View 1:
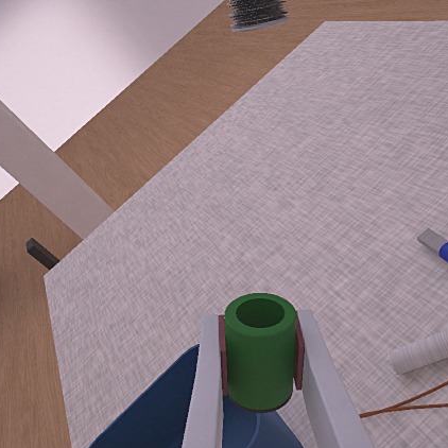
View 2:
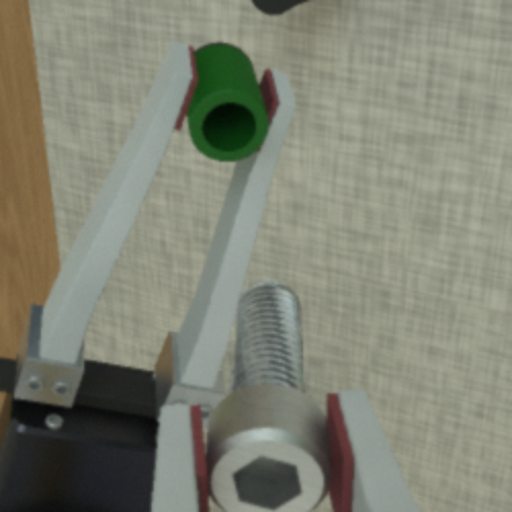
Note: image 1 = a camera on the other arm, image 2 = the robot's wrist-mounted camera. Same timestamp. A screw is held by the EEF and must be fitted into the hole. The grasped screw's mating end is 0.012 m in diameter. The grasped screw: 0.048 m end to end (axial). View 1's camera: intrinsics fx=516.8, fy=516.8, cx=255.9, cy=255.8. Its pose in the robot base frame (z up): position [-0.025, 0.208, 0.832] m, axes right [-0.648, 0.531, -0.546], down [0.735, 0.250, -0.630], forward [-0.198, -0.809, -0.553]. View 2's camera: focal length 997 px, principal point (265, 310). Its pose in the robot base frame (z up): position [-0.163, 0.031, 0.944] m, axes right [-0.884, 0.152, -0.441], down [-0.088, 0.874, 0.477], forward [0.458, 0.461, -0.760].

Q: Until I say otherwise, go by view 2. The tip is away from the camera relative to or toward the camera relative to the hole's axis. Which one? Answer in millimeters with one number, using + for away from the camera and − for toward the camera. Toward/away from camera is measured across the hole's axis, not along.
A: -0.3
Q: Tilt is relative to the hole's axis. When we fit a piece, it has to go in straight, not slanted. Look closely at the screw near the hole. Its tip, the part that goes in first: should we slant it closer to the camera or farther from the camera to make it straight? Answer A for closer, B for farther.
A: A
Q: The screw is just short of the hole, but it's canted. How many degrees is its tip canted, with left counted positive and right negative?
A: -7°
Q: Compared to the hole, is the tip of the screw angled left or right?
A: Right.
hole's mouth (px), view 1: (260, 312)
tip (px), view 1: (260, 26)
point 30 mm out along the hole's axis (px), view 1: (260, 210)
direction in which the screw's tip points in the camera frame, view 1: [0.17, 0.86, 0.48]
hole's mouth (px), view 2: (229, 127)
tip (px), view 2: (269, 306)
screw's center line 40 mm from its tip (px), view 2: (267, 449)
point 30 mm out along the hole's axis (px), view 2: (244, 193)
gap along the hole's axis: 70.3 mm
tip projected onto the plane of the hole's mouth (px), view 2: (228, 126)
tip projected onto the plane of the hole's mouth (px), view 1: (259, 312)
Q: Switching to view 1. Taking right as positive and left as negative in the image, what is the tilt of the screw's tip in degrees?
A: 10°
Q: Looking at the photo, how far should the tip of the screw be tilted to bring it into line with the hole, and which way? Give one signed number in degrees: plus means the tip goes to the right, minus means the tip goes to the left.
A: -10°
